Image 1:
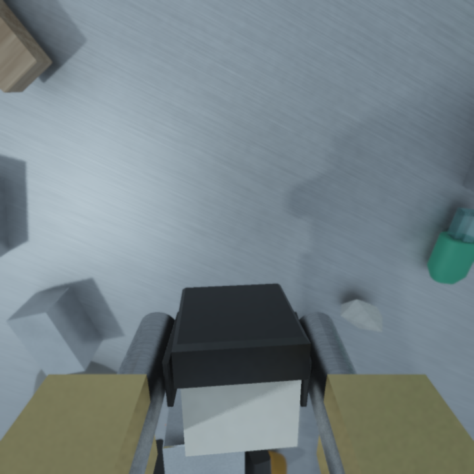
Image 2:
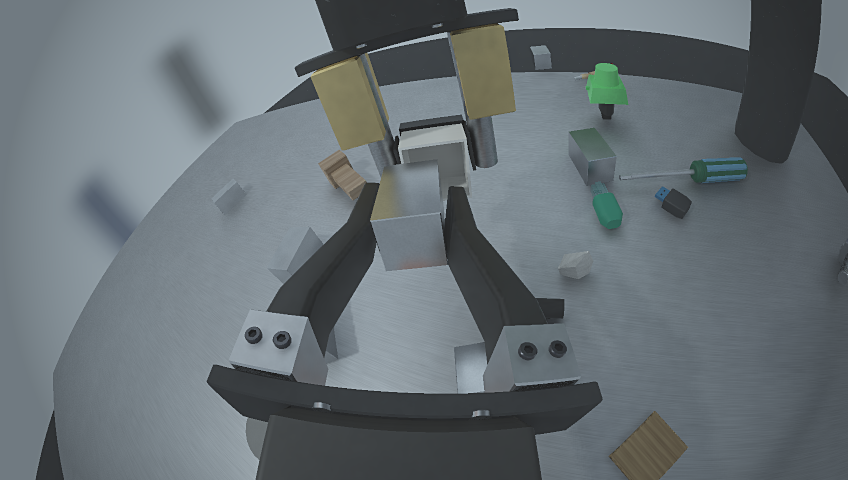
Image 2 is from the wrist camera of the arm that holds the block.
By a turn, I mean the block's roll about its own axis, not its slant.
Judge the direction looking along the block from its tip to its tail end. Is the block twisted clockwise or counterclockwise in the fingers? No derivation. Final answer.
Clockwise

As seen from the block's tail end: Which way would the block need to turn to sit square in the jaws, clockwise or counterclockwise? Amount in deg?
11 deg clockwise

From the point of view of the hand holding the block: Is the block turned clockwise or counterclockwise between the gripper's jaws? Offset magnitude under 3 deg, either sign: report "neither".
Counterclockwise

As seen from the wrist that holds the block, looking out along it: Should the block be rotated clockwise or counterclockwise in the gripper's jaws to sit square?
Clockwise
